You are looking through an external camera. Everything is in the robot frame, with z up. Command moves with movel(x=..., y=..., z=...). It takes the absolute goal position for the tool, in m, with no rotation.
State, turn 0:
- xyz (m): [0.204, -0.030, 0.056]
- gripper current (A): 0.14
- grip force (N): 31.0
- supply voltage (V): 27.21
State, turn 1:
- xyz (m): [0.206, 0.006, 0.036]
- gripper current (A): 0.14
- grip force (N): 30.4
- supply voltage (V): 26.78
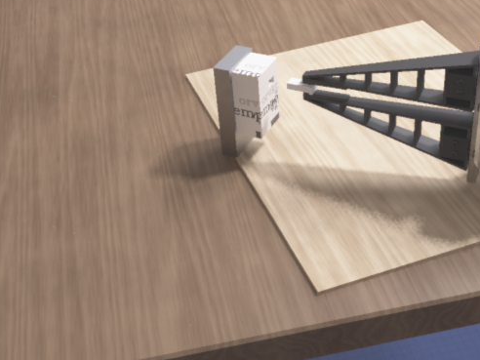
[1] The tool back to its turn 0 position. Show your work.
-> Now at [0.206, 0.006, 0.036]
Move by [-0.002, -0.036, 0.020]
x: 0.206 - 0.002 = 0.204
y: 0.006 - 0.036 = -0.030
z: 0.036 + 0.020 = 0.056
So: movel(x=0.204, y=-0.030, z=0.056)

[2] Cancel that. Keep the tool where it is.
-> movel(x=0.206, y=0.006, z=0.036)
